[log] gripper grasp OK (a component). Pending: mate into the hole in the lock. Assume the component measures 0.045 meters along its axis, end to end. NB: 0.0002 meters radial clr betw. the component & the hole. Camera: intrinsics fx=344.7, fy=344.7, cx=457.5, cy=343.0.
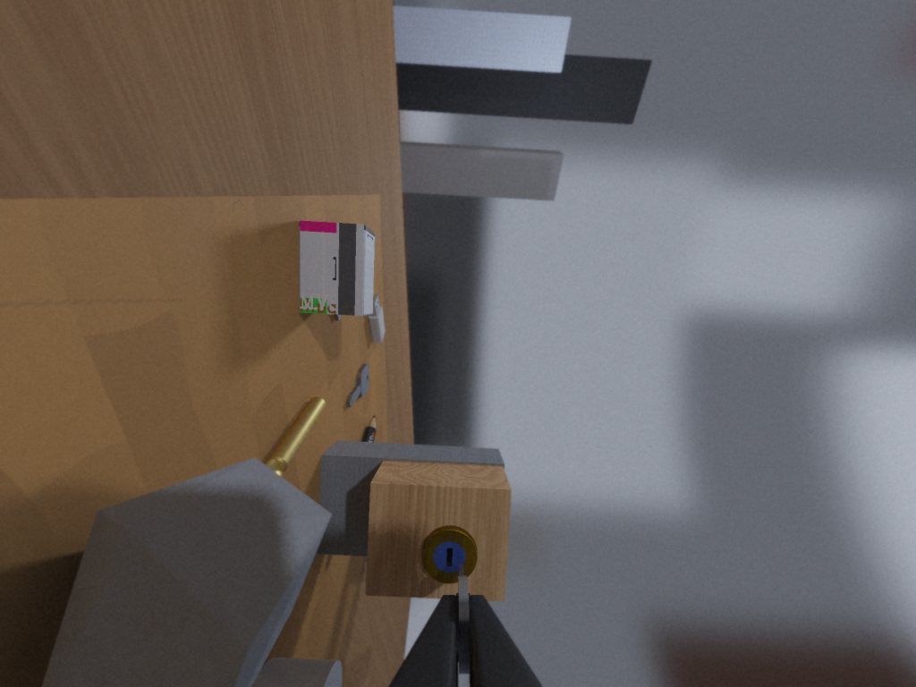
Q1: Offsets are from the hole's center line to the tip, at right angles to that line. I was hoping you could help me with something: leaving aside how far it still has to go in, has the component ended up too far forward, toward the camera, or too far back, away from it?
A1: back

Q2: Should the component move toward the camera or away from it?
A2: toward

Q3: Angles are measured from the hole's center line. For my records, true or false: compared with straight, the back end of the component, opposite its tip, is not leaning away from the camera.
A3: True

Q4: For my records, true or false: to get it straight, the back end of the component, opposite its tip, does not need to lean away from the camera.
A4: False

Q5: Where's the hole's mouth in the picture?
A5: x=449, y=557

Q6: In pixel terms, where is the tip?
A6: x=460, y=568

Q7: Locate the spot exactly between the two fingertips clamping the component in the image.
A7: x=463, y=616

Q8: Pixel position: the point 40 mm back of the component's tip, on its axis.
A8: x=463, y=631

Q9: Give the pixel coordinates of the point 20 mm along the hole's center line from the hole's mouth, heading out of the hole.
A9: x=448, y=592

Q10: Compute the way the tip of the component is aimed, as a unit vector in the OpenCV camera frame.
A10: [-0.01, 0.16, 0.99]

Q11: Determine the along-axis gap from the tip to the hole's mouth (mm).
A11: 2.2 mm

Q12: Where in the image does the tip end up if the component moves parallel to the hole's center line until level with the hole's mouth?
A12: x=460, y=564

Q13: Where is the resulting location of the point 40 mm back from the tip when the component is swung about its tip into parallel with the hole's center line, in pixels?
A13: x=463, y=657

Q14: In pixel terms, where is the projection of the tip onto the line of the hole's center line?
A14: x=449, y=560
